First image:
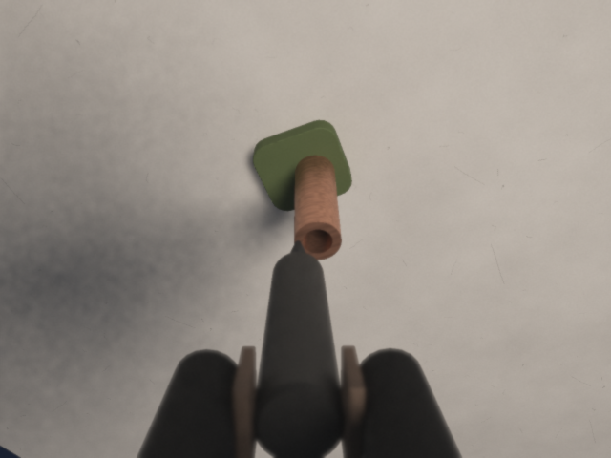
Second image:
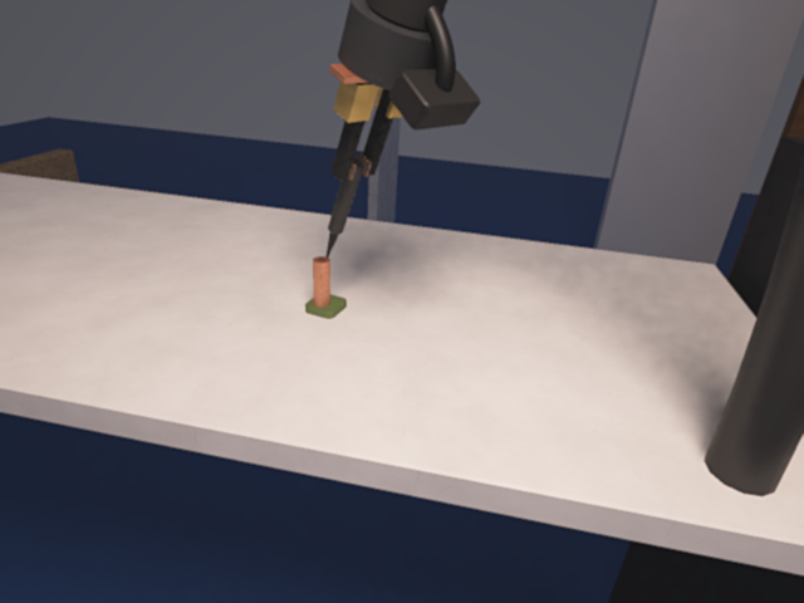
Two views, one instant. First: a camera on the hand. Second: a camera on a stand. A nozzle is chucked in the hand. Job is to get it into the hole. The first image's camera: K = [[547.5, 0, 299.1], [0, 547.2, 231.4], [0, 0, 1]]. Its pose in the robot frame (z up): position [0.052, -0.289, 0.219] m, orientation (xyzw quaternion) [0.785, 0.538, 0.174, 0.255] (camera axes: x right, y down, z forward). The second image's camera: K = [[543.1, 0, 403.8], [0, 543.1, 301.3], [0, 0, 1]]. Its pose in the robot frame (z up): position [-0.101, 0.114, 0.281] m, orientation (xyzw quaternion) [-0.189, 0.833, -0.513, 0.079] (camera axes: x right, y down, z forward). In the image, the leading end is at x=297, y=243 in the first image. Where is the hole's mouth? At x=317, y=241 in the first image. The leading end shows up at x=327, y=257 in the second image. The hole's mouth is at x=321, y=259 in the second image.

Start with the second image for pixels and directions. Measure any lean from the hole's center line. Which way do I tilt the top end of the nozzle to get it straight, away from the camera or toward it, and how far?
Away from the camera, 18 degrees
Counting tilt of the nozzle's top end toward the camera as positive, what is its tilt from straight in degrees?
18°
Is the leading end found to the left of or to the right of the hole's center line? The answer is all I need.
Right
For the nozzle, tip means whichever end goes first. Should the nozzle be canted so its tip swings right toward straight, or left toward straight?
Right
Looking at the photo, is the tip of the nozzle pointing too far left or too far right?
It's pointing too far left.
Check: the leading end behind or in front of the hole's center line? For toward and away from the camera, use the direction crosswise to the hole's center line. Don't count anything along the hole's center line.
Behind
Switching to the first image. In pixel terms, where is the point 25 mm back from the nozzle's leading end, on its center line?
x=298, y=263
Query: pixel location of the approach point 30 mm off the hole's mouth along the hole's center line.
x=320, y=297
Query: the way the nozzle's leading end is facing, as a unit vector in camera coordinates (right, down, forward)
[0.00, -0.25, 0.97]
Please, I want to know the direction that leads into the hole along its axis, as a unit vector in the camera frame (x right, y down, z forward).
[0.00, -0.59, 0.81]
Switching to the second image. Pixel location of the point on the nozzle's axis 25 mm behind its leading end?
x=332, y=238
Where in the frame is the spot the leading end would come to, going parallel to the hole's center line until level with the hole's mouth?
x=327, y=257
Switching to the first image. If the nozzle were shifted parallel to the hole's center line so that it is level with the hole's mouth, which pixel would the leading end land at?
x=297, y=242
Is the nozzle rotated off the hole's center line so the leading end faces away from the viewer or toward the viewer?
Away
